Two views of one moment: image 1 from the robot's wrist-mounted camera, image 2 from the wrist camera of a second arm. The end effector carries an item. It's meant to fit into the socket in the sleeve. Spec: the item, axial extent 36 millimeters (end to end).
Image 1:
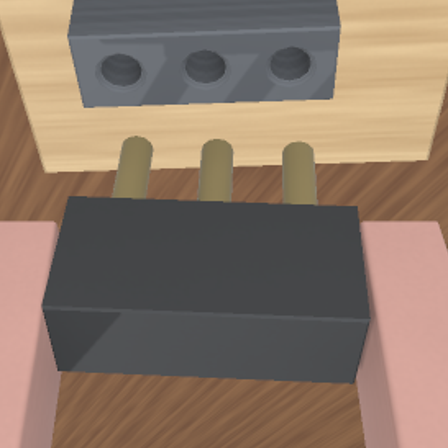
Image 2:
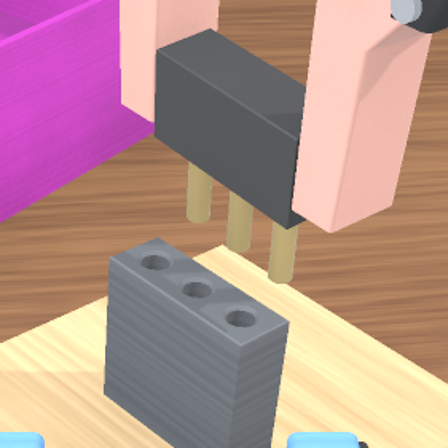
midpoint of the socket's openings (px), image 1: x=205, y=70
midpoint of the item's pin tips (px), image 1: x=217, y=151
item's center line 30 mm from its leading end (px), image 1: x=207, y=308
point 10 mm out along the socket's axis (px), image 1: x=205, y=119
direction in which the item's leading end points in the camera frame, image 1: [0.05, -0.73, 0.68]
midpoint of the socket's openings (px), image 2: x=197, y=287
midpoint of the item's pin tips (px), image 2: x=238, y=245
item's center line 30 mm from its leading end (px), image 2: x=248, y=110
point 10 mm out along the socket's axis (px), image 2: x=201, y=242
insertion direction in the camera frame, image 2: [-0.06, 0.76, 0.65]
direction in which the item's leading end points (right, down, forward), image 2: [-0.02, 0.69, 0.72]
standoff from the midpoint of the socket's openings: 0.44 cm
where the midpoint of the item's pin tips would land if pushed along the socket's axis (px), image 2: x=235, y=264
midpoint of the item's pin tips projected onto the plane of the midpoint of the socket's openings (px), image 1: x=217, y=130

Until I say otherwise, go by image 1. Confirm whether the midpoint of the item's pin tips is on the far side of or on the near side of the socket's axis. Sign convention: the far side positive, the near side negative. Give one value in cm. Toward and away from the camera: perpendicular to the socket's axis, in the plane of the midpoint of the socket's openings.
1.16

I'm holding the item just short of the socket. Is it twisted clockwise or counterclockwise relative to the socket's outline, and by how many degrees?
Clockwise, 3 degrees.

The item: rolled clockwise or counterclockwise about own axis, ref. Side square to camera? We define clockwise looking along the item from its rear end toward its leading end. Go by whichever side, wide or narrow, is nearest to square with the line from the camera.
counterclockwise

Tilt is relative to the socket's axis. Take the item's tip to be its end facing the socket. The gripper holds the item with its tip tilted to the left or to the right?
The tip is tilted to the right.

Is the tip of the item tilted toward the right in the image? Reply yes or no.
yes

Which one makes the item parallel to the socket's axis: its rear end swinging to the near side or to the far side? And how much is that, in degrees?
far side, 5°

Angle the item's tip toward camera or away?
toward
